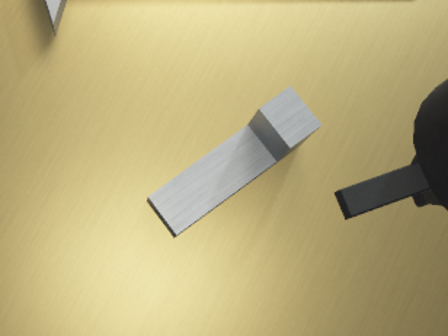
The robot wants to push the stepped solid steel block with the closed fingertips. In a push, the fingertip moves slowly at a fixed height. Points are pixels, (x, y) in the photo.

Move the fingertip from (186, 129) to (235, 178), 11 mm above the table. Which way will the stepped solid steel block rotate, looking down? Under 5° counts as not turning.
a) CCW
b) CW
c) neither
a
